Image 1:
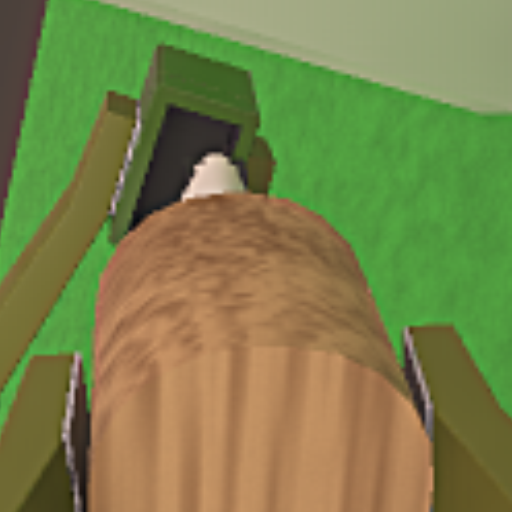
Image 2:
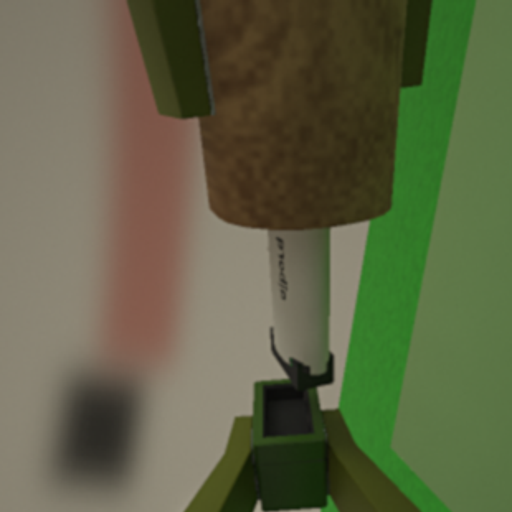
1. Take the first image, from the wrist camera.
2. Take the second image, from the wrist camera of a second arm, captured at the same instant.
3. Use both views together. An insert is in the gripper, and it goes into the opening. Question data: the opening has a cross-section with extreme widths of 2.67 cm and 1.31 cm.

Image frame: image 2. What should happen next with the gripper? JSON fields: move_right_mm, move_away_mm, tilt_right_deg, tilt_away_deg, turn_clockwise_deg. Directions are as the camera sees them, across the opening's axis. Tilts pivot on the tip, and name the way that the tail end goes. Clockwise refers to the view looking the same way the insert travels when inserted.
{"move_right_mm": -5.3, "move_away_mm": -0.1, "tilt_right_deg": -1, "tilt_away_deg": -1, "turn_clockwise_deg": 16}

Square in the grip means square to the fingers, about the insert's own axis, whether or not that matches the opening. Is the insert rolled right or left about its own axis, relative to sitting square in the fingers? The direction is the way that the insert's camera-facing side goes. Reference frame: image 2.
Left

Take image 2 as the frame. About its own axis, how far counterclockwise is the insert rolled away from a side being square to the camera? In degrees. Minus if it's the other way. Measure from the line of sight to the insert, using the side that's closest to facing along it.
19.4
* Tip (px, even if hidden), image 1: (211, 217)
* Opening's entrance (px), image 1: (183, 181)
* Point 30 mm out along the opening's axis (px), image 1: (186, 246)
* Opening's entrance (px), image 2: (286, 407)
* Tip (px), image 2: (301, 368)
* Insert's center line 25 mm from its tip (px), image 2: (298, 289)
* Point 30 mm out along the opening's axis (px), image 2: (279, 321)
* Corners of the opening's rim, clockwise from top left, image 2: (265, 386), (304, 383), (310, 431), (266, 435)
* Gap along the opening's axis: 13.9 mm
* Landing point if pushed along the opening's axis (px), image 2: (303, 406)
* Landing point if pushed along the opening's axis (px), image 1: (208, 189)

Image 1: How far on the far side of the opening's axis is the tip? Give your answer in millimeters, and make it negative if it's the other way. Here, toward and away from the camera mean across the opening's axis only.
2.0

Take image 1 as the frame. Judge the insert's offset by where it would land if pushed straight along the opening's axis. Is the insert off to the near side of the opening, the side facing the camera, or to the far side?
far
